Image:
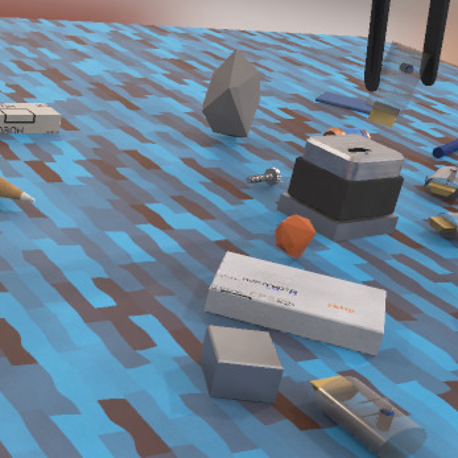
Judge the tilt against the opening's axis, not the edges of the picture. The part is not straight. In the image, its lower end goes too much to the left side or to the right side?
left
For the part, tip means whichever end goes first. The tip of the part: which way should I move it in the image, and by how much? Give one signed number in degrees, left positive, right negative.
-8°
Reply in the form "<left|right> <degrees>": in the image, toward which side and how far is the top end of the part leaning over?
right 8
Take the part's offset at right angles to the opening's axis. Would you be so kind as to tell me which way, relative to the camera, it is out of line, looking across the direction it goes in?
Away from the camera
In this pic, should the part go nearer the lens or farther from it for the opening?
Nearer
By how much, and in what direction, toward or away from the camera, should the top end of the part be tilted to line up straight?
9° toward the camera
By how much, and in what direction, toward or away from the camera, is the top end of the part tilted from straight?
9° away from the camera
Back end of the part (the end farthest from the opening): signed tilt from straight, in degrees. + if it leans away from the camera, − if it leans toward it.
9°
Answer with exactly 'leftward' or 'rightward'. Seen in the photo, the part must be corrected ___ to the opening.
leftward
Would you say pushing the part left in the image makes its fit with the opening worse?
No
